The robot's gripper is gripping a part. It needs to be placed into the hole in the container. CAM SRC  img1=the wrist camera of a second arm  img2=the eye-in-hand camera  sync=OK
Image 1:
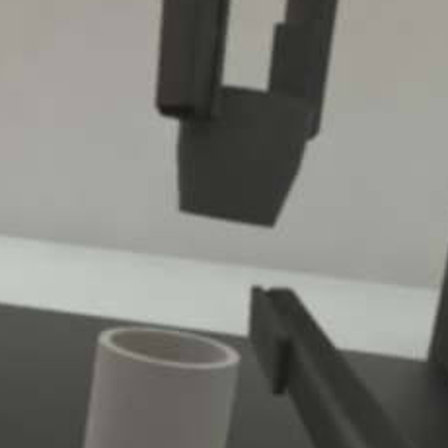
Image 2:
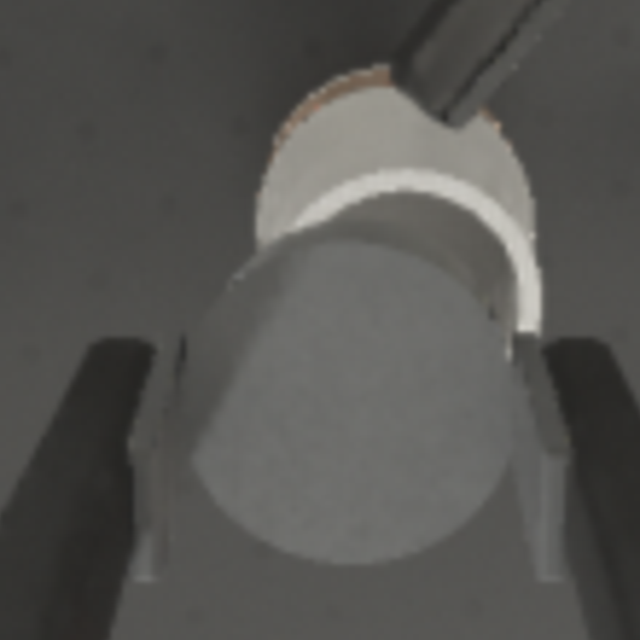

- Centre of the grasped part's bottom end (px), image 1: (225, 219)
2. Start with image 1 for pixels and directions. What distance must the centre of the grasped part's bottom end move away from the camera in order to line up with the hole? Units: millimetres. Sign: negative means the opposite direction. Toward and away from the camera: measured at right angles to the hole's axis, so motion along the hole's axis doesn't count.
0
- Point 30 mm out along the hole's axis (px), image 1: (190, 199)
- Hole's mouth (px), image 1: (168, 346)
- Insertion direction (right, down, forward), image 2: [0.00, -0.29, 0.96]
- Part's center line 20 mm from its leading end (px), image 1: (245, 116)
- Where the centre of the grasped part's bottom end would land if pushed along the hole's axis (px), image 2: (359, 252)
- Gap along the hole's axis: 27 mm
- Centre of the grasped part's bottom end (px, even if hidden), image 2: (361, 322)
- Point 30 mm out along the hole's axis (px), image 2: (414, 394)
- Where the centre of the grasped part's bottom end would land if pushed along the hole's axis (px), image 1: (204, 352)
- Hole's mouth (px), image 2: (404, 305)
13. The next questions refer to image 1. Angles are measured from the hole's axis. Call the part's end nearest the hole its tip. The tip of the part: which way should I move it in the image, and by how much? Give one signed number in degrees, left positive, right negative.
-2°
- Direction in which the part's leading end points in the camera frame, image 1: [-0.17, 0.98, 0.15]
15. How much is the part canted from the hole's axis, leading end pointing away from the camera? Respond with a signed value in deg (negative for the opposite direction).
-2
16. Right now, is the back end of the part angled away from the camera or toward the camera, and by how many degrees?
Away from the camera, 2 degrees
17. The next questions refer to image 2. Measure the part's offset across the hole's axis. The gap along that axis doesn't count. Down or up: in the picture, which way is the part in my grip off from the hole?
up
